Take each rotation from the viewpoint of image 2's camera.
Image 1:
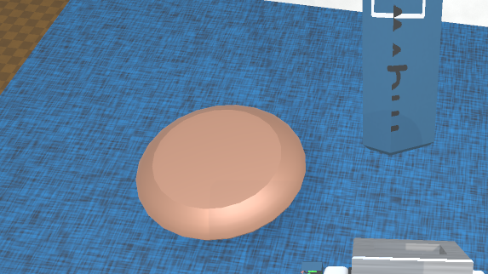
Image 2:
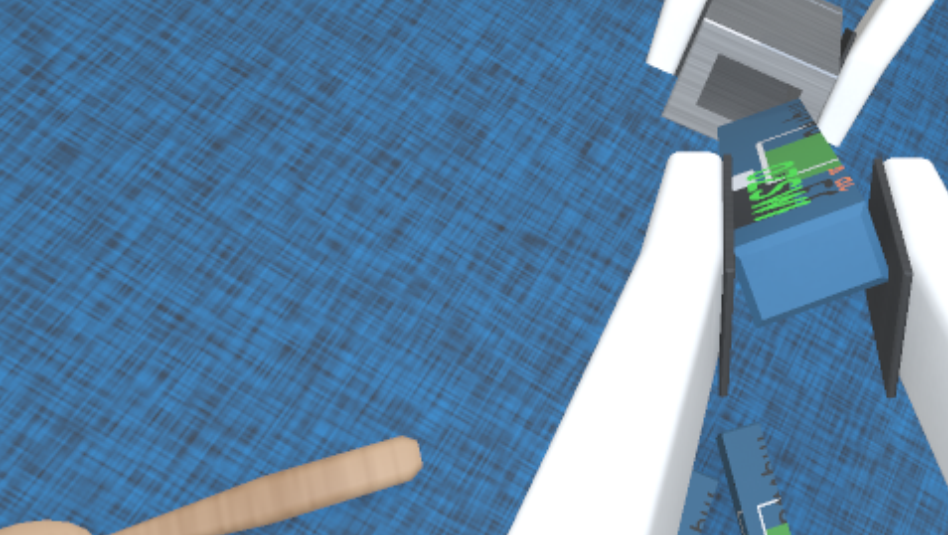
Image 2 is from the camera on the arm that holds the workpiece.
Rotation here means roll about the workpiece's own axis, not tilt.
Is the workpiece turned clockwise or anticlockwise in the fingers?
Anticlockwise
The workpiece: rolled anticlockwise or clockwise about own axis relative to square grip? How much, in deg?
Anticlockwise, 22 degrees
